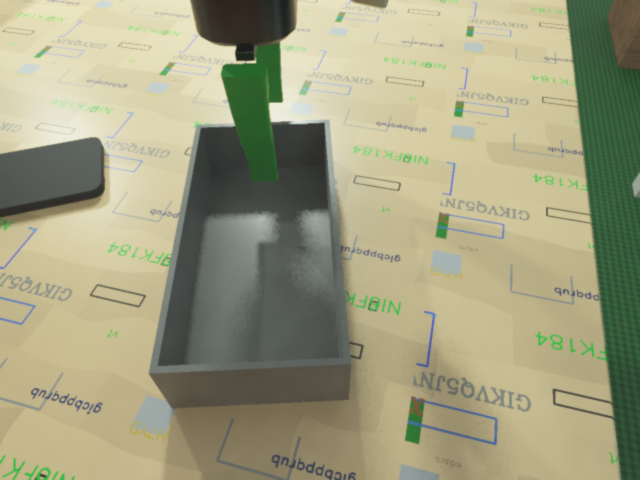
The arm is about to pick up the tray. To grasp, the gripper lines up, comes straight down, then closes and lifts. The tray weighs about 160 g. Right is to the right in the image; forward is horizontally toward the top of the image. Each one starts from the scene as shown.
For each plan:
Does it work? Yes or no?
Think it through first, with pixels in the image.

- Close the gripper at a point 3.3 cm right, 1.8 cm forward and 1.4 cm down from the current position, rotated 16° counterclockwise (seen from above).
Open fingertips: (295, 105) and (325, 171)
Their height above the table: 2.1 cm
Way in: a finger hits the tray at (331, 142).
Answer: No

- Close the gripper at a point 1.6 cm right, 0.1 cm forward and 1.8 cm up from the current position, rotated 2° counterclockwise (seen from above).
Open fingertips: (286, 84) and (285, 157)
Their height above the table: 5.2 cm
Way in: clear.
Between the pads: nothing. They close 0.3 cm short of it.
Answer: No

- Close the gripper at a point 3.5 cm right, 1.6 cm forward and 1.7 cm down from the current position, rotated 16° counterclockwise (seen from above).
Open fingertips: (297, 109) and (327, 175)
Their height above the table: 1.8 cm
Way in: a finger hits the tray at (331, 144).
Answer: No

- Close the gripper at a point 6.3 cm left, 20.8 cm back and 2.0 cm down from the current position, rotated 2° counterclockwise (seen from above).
Open fingertips: (154, 321) and (123, 479)
Their height above the table: 1.5 cm
Way in: clear.
Between the pads: nothing. They close 0.5 cm to the side of it.
Answer: No
